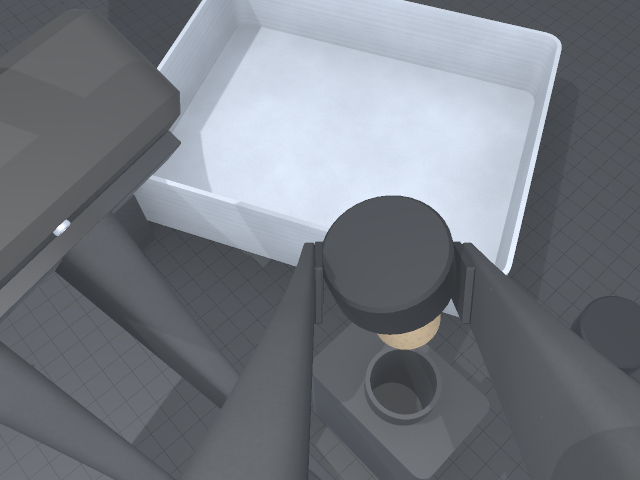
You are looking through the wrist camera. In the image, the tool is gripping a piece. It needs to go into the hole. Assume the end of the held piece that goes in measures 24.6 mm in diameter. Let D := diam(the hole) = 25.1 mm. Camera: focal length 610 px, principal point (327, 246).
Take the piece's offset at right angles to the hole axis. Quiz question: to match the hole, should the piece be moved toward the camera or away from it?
Toward it
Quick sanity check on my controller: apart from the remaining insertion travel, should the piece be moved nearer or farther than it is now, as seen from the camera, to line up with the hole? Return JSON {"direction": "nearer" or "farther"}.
{"direction": "nearer"}
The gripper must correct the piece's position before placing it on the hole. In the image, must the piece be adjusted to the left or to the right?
To the right
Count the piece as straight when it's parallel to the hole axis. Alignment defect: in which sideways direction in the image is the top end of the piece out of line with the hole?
Left
